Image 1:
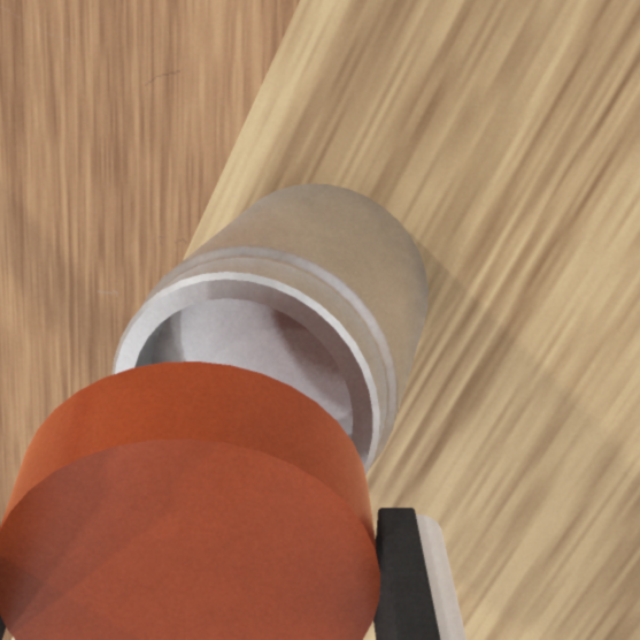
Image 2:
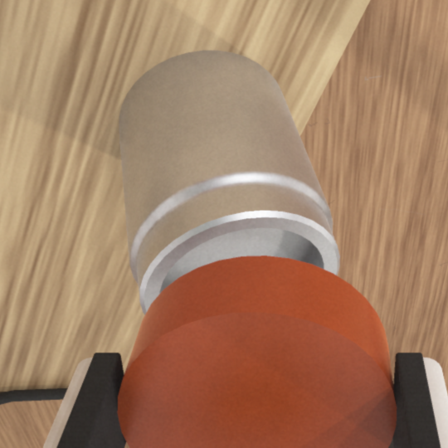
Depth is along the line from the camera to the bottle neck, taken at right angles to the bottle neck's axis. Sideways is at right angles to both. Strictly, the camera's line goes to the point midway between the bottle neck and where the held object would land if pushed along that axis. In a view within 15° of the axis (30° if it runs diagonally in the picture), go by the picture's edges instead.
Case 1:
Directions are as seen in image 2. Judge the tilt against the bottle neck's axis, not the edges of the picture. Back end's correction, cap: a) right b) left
a

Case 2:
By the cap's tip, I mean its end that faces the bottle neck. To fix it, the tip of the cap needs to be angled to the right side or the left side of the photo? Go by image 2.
It needs to be angled to the left side.

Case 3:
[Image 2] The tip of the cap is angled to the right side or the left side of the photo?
It is angled to the right side.

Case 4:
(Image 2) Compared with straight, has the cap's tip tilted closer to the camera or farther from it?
Farther from the camera.

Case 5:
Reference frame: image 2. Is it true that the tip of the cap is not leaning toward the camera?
Yes

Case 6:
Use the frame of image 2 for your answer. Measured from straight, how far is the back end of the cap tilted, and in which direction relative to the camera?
14.8°, toward the camera

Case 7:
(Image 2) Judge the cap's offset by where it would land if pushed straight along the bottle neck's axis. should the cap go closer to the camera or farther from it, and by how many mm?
farther from the camera, 5.0 mm

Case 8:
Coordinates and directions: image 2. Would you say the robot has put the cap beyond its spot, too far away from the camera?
No
